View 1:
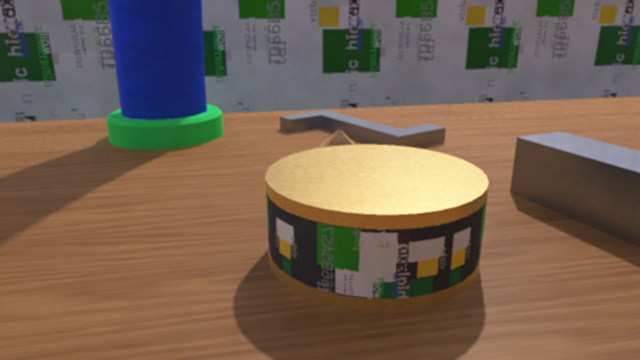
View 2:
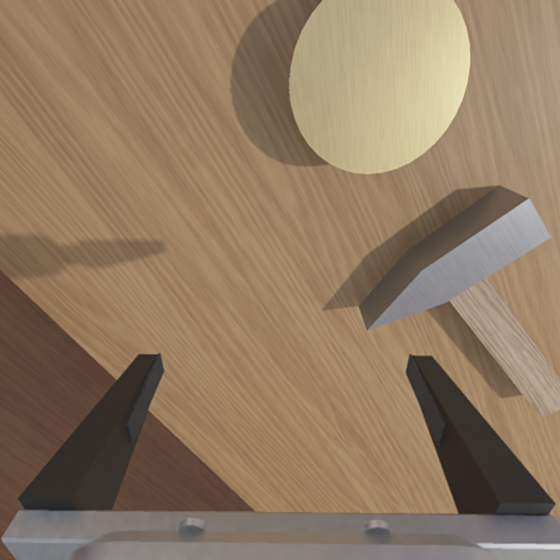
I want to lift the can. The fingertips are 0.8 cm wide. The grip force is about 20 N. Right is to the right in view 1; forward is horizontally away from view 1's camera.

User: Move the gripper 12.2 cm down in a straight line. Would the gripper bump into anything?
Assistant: No.
